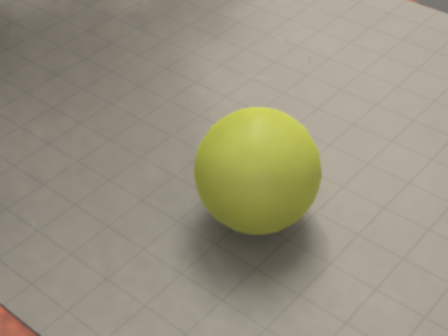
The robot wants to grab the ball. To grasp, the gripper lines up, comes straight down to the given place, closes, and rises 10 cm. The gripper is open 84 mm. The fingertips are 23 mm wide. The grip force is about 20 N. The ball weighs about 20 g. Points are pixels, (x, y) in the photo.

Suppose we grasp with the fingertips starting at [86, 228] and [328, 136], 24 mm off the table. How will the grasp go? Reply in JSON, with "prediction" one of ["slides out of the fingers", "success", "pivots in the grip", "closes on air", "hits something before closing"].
{"prediction": "success"}
